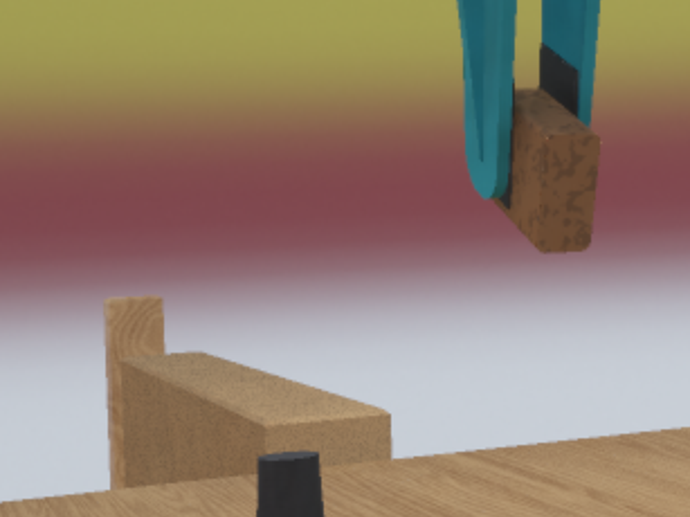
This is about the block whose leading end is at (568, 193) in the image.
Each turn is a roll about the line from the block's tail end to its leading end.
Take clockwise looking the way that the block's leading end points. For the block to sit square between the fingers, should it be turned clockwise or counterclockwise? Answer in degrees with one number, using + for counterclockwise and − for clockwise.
-5
